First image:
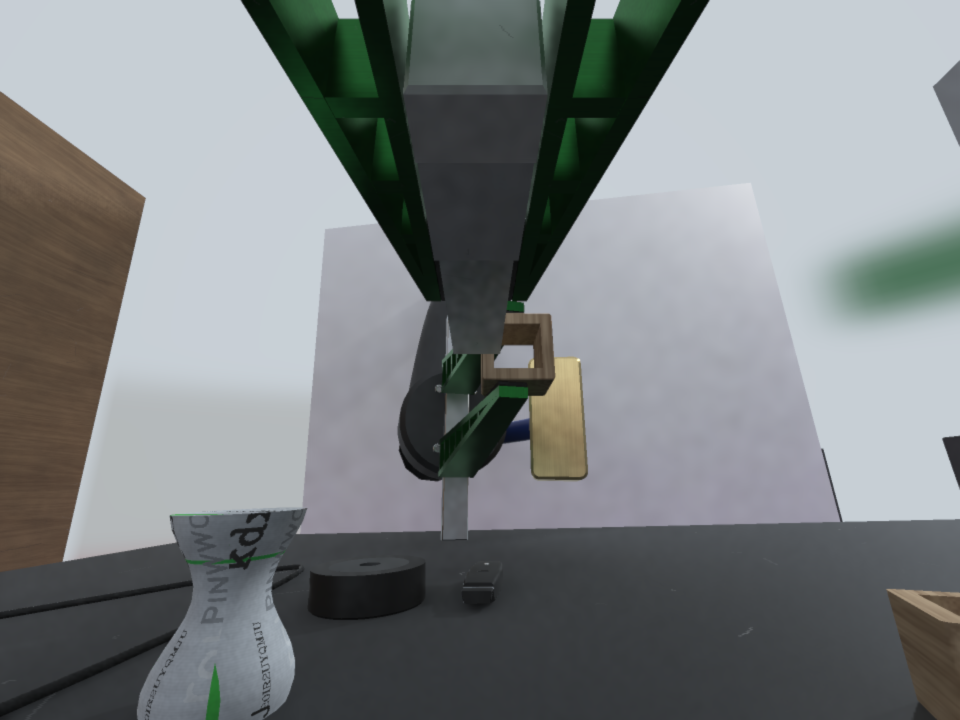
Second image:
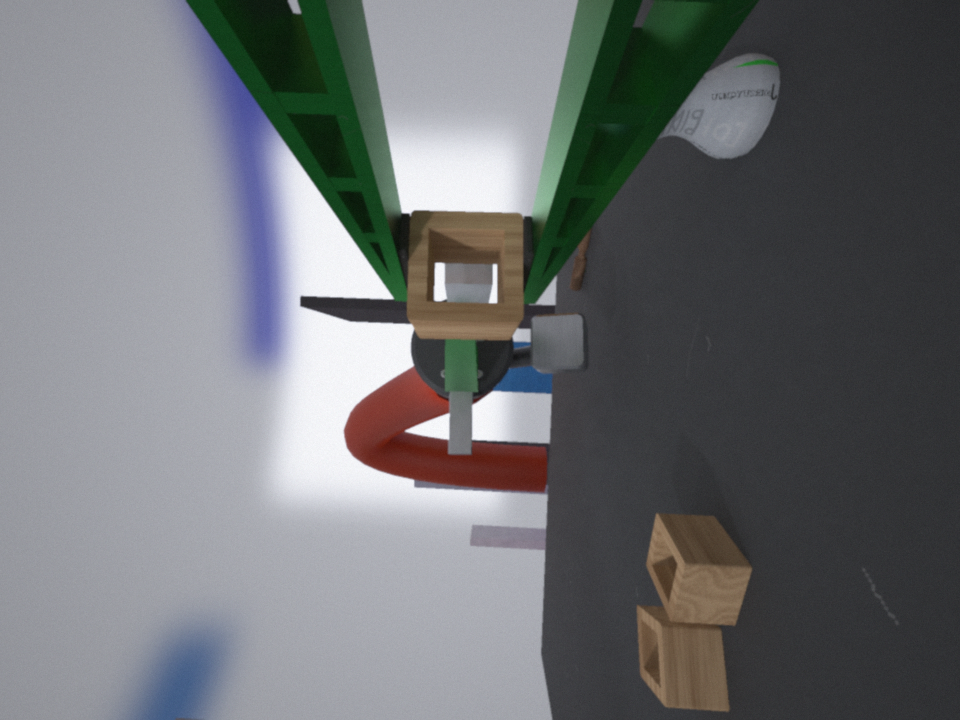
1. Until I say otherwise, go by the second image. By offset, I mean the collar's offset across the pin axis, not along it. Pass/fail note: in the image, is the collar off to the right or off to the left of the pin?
Off to the left

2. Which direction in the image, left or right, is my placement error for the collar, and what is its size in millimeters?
Left, 1 mm

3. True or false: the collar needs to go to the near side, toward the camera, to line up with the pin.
False

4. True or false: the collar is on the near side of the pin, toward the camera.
True
